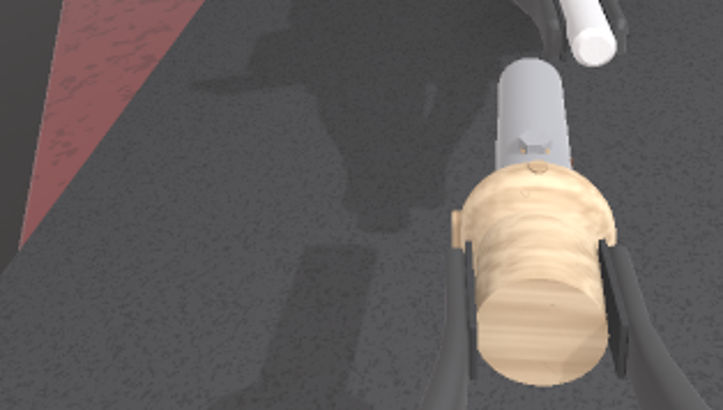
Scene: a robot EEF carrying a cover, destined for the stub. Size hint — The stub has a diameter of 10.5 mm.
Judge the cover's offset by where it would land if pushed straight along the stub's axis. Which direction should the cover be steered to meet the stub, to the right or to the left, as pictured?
It should be steered to the right.

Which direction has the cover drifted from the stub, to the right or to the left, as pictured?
It has drifted to the left.

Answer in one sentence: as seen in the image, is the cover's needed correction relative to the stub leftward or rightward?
Its needed correction is rightward.

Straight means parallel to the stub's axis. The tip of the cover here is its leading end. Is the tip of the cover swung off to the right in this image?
Yes.

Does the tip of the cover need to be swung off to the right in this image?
No.

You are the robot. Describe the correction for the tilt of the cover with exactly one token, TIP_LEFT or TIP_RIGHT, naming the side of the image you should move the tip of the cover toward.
TIP_LEFT

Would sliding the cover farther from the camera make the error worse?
Yes
